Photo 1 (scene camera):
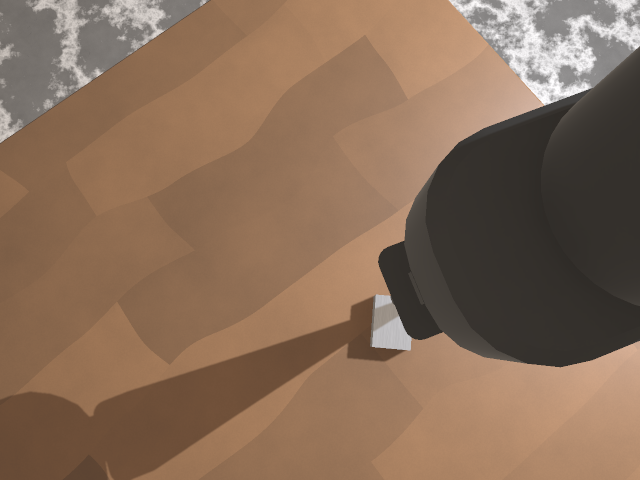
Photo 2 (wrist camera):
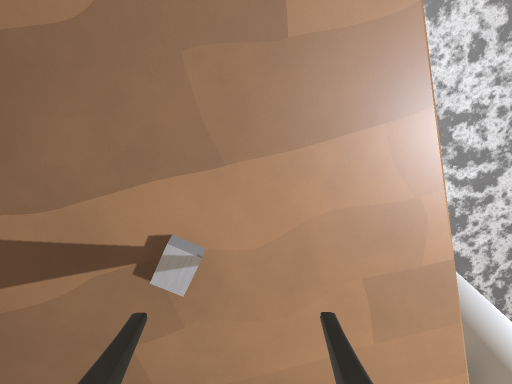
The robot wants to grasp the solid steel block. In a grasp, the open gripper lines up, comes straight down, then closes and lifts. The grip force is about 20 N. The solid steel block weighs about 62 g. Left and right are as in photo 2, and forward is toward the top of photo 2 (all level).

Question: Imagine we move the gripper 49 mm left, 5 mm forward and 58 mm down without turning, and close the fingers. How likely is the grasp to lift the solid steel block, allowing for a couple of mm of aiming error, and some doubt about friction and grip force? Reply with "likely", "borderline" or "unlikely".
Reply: unlikely
